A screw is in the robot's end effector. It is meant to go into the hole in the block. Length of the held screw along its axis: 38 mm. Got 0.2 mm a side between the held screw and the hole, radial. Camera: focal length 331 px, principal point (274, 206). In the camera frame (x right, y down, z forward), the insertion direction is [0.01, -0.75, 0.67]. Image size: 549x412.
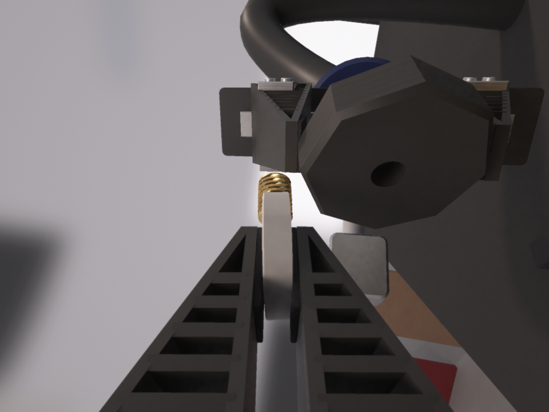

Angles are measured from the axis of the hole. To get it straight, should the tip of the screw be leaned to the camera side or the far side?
Lean it 4° to the far side.
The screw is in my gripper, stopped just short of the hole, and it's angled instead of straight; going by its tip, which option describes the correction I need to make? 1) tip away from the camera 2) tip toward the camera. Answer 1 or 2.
1
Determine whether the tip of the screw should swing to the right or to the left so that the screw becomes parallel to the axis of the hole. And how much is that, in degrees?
1° right
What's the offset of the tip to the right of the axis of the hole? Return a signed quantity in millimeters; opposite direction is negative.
-33.5
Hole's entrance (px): (388, 174)
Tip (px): (274, 182)
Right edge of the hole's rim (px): (406, 171)
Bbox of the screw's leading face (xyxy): [258, 171, 290, 192]
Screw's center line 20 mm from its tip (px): (276, 239)
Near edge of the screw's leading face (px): (270, 172)
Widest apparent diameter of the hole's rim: 37 px
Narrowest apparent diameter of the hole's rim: 24 px
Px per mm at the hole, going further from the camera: 2.4
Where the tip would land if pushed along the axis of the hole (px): (274, 177)
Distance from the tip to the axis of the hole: 34.1 mm
